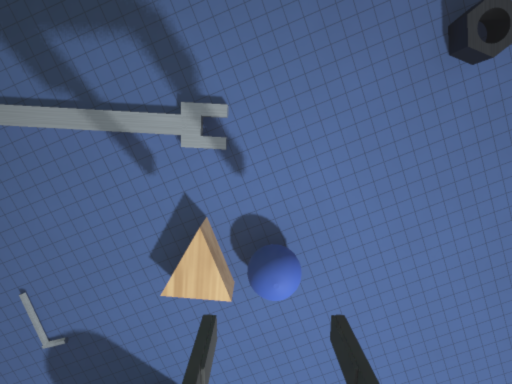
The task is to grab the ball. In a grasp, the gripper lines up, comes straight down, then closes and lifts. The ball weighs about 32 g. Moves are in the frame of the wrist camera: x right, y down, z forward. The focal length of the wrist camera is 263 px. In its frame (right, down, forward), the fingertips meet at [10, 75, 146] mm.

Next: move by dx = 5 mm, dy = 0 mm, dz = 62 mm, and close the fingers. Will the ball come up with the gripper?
No

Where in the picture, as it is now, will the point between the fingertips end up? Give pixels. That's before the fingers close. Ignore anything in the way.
[275, 287]
